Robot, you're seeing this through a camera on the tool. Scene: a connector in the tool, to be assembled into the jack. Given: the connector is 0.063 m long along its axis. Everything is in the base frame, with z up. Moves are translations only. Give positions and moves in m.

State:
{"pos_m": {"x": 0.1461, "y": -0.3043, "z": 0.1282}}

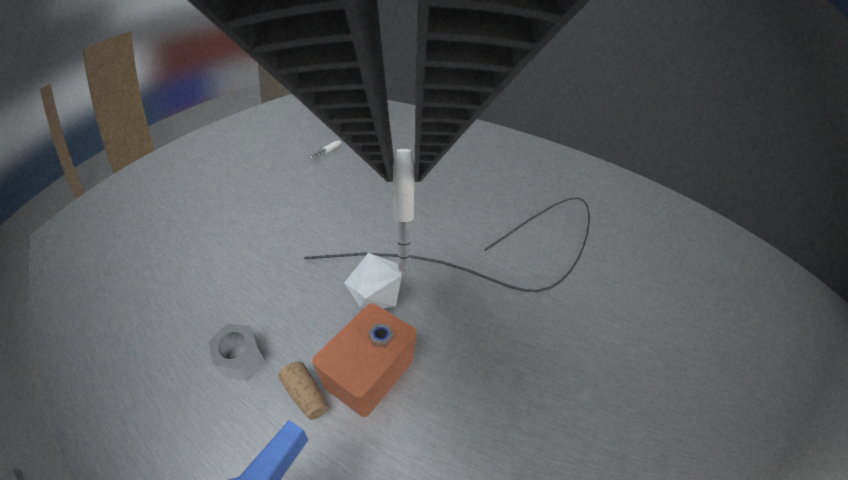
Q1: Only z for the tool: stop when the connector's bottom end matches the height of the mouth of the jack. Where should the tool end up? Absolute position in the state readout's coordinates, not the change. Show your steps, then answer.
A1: Now at {"x": 0.1461, "y": -0.3043, "z": 0.1282}
Move by {"x": 0.0000, "y": 0.0000, "z": -0.0246}
x: 0.1461 + 0.0000 = 0.1461
y: -0.3043 + 0.0000 = -0.3043
z: 0.1282 - 0.0246 = 0.1036
=> {"x": 0.1461, "y": -0.3043, "z": 0.1036}
